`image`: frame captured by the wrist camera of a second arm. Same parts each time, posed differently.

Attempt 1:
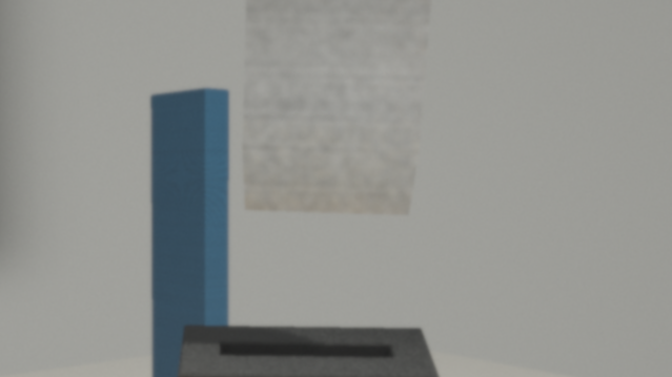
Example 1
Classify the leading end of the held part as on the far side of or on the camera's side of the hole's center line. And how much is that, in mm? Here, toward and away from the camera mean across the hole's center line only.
1 mm to the camera's side
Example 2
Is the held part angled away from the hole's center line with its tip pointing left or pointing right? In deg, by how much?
0°
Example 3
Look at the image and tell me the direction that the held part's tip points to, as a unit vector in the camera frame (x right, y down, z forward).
[-0.01, 0.95, 0.31]
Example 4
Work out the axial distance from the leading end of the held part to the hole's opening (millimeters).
23

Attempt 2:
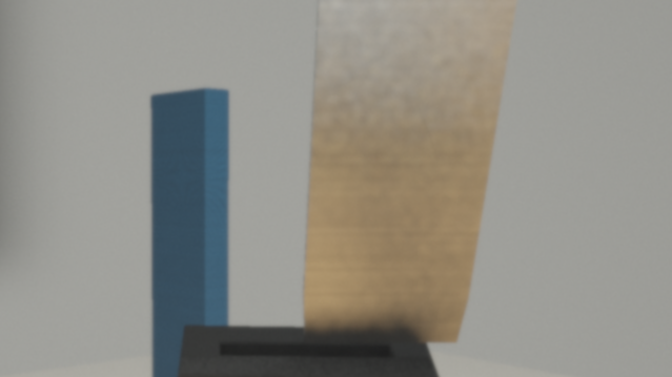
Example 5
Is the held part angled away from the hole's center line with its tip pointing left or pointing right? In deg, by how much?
1° left
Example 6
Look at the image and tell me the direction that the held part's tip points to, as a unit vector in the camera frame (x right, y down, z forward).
[0.01, 0.86, 0.52]
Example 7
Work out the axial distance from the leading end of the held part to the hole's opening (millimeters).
2

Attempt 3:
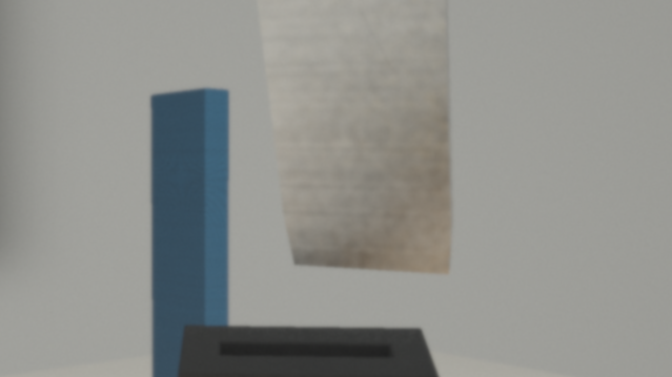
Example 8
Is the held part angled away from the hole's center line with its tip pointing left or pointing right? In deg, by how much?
8° right
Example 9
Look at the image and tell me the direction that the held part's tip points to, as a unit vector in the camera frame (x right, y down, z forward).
[0.15, 0.87, 0.47]
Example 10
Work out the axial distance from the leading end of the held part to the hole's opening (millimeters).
14

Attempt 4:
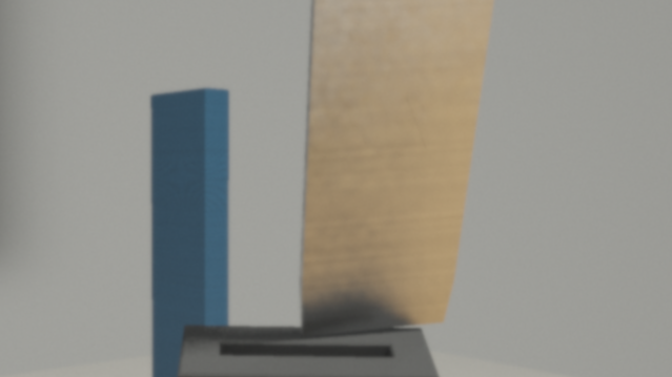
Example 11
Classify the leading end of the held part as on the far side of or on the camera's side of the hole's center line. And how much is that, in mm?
7 mm to the far side
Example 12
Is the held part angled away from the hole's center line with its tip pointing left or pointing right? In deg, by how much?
1° left
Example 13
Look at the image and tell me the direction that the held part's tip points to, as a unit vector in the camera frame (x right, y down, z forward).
[0.01, 0.86, 0.51]
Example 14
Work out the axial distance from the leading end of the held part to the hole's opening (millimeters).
1

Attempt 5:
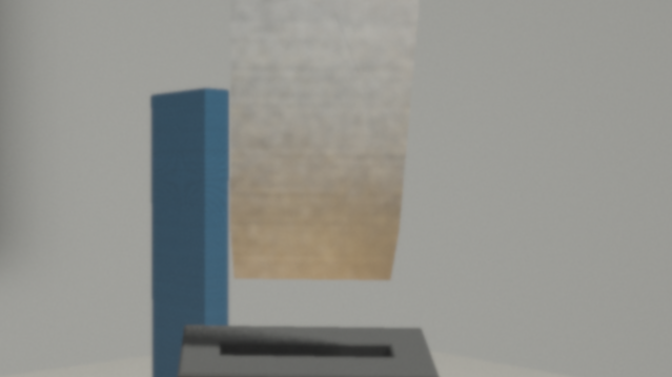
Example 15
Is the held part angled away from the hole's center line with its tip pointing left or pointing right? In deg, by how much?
0°
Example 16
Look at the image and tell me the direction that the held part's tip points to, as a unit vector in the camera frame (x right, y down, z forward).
[0.00, 0.91, 0.41]
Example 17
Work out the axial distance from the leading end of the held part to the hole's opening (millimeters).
12

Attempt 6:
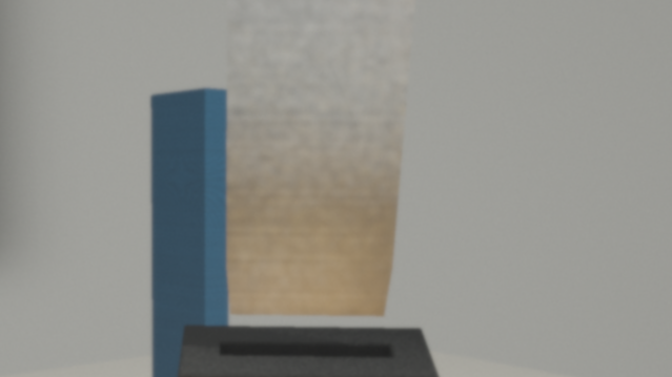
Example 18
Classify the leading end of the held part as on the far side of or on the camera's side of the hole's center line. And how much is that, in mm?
0 mm
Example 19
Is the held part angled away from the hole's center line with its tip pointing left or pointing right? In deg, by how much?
0°
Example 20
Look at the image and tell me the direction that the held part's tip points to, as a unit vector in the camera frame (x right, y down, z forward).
[0.01, 0.91, 0.42]
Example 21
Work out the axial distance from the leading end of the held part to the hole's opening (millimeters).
6

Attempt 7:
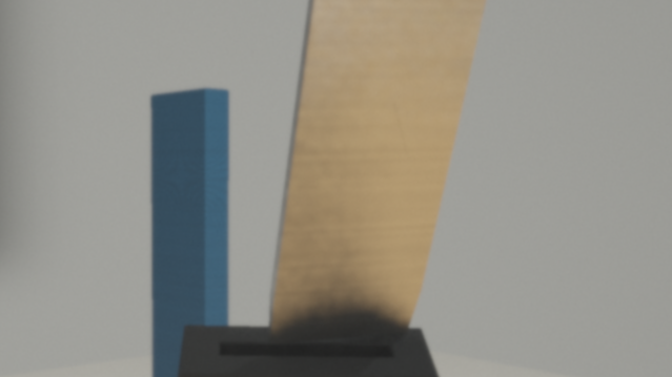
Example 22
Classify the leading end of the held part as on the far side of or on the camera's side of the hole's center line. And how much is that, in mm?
3 mm to the far side
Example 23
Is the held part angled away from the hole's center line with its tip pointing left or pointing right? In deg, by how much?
6° left
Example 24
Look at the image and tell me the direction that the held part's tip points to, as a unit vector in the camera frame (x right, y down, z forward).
[-0.08, 0.87, 0.48]
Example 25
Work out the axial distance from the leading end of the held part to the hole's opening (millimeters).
1

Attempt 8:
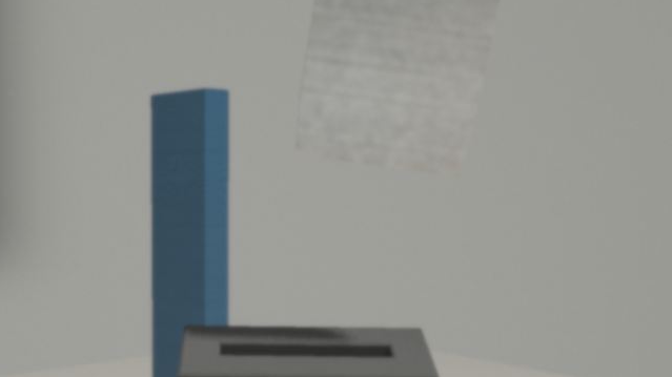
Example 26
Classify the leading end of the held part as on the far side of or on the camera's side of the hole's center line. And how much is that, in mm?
2 mm to the far side
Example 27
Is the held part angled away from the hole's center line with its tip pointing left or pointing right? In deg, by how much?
6° left
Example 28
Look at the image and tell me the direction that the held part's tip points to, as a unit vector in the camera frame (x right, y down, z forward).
[-0.13, 0.95, 0.27]
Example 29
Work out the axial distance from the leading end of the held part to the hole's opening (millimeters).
29
